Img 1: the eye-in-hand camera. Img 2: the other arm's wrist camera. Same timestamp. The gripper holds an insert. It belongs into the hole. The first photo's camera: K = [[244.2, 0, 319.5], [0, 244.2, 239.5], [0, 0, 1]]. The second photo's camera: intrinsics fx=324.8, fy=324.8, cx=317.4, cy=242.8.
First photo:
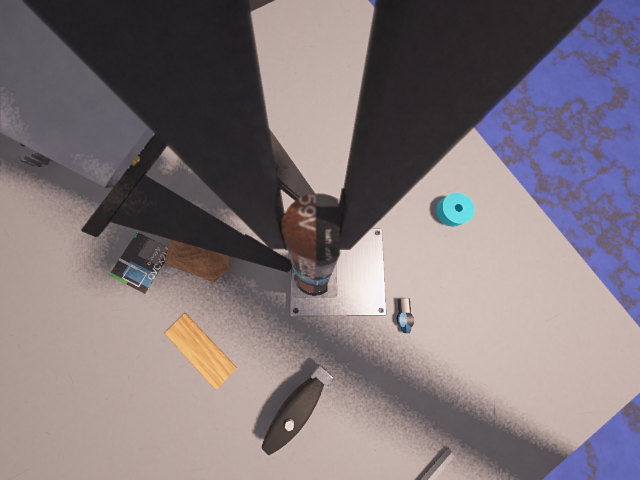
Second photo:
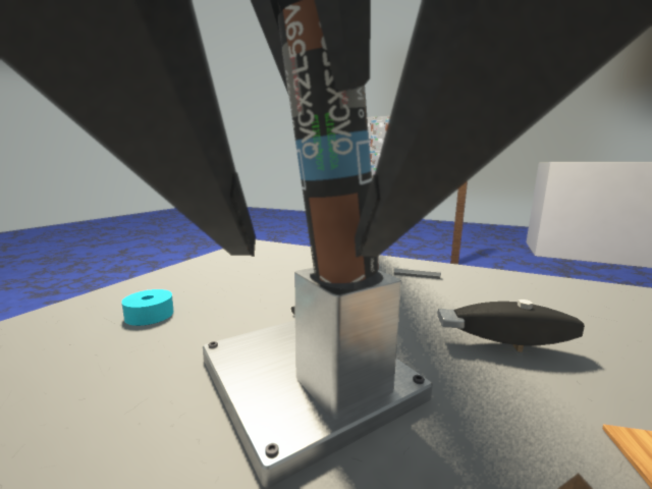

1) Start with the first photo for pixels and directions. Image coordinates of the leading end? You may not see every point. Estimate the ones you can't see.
(314, 274)
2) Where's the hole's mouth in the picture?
(314, 274)
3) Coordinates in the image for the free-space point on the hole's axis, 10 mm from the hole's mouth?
(314, 273)
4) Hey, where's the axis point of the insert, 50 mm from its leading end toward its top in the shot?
(315, 257)
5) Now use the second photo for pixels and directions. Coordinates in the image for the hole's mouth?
(346, 275)
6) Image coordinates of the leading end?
(346, 269)
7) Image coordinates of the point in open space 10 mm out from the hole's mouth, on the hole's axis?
(346, 253)
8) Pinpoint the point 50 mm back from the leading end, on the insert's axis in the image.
(333, 153)
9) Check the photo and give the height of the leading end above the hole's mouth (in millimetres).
2.9 mm
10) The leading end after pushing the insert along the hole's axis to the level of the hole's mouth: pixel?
(346, 275)
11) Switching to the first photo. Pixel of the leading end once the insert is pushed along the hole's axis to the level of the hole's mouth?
(314, 274)
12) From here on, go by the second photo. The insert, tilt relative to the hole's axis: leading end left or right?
Right
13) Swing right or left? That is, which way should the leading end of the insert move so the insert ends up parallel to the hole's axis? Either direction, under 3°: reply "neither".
Left
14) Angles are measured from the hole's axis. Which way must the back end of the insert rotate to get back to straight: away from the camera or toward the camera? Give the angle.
Away from the camera, 5°
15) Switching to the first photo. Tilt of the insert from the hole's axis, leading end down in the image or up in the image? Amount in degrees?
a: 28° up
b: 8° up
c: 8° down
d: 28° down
c
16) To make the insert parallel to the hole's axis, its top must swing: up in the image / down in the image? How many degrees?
Down, 8°
